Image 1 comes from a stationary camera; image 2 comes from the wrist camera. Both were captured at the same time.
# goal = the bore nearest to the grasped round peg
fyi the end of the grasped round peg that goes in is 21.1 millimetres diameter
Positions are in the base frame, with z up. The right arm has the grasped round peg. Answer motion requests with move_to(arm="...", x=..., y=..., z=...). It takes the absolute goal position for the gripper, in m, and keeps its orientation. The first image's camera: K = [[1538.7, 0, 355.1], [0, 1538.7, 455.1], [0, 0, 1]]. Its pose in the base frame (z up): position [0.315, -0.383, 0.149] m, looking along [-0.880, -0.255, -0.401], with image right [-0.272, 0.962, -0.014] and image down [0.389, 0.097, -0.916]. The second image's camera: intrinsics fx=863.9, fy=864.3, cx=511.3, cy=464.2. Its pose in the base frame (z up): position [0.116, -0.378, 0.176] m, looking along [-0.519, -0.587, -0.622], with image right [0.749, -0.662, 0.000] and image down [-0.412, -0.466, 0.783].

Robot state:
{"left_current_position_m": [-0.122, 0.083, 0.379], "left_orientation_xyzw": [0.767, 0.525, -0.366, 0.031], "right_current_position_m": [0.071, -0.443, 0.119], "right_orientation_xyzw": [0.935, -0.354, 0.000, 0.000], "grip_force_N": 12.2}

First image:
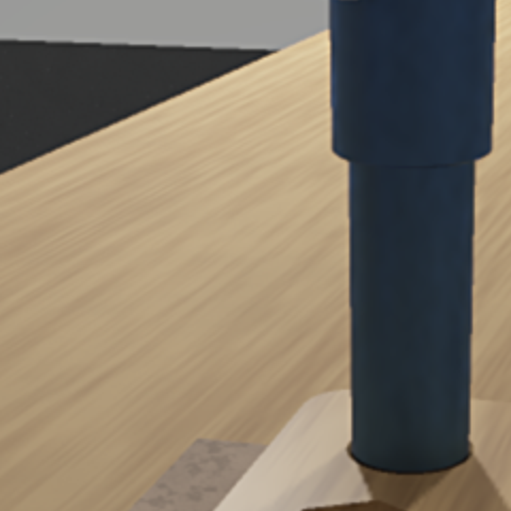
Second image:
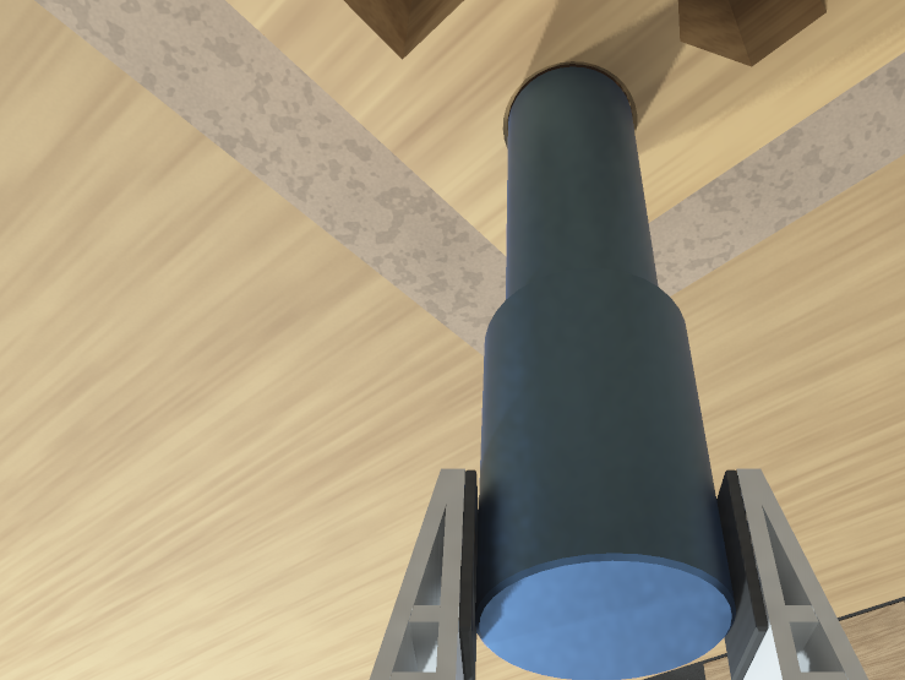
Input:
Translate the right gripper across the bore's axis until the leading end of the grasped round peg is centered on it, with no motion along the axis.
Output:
move_to(arm="right", x=0.071, y=-0.443, z=0.119)
